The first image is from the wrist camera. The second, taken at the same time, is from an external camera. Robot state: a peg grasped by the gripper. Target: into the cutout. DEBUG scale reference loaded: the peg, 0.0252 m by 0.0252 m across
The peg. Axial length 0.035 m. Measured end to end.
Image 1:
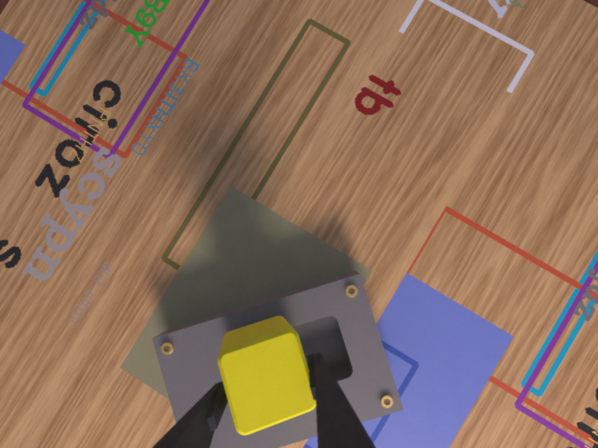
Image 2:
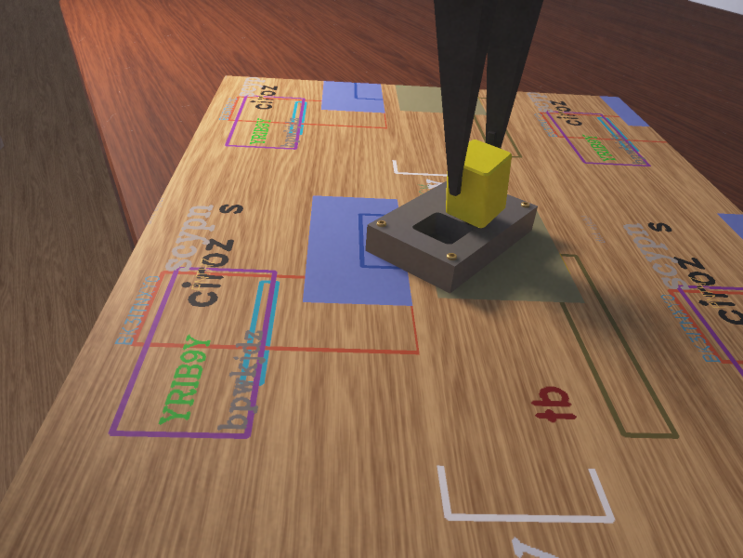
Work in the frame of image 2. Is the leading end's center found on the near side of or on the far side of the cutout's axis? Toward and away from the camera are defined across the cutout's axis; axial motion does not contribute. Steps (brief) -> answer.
Image 2: leading end at (475, 210), cutout at (443, 227)
Image 1: leading end at (261, 354), cutout at (314, 354)
Let g be the gap along the axis, d the offset away from image 2's camera, and s the offset to the right in image 2
s ≈ 15.7 mm
In image 2 it looks 12.1 mm out along the axis: 0.87 g + 0.49 d - 0.01 s = 12.1
In image 1 it looks -20.7 mm across the axis (right is positive): -0.71 d - 0.71 s = -20.7
Solving: g = 6.5 mm, d = 13.5 mm
So: far side

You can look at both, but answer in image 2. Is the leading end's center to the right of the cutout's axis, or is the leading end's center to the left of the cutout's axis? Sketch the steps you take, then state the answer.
Leading end at (475, 210), cutout at (443, 227)
Gap along the axis ≈ 6.5 mm
Pushed straight in, it lands at (473, 220)
Its miss has a component of 28.8 px right
Scale that way ≈ 1.83 px/mm
Offset = 28.8 / 1.83 = 15.7 mm
So: right

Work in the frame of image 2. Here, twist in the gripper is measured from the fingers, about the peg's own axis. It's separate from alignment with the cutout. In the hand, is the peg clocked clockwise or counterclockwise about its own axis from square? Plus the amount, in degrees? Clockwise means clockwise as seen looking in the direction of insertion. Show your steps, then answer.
Across its leading end, its midline runs from (458, 202) to (493, 218)
Square in the fingers, that would run from (458, 202) to (493, 218)
So it's rolled about 0°
So: 0°

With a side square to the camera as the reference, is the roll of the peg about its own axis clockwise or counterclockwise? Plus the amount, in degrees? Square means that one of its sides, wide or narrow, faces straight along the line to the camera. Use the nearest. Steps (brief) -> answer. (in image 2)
Across its leading end, its midline runs from (458, 202) to (493, 218)
Square to the camera, that would run from (454, 209) to (496, 211)
So it's rolled about 31° clockwise
So: clockwise, 31°

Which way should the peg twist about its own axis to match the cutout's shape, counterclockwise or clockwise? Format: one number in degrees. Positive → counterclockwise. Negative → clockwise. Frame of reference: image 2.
1

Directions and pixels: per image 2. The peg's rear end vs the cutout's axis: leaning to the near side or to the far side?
near side

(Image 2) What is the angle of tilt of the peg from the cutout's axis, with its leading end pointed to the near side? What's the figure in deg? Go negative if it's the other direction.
-11

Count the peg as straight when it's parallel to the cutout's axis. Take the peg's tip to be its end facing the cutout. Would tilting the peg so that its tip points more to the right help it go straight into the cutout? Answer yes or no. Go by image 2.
no

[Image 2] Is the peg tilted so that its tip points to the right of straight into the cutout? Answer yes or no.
yes
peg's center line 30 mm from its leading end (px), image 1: (267, 376)
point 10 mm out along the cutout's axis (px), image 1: (314, 361)
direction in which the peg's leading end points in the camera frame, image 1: [-0.15, 0.12, 0.98]
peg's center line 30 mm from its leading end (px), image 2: (479, 164)
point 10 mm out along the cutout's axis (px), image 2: (445, 211)
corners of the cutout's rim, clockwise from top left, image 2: (410, 227), (437, 211), (475, 228), (449, 245)
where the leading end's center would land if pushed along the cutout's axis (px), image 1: (264, 350)
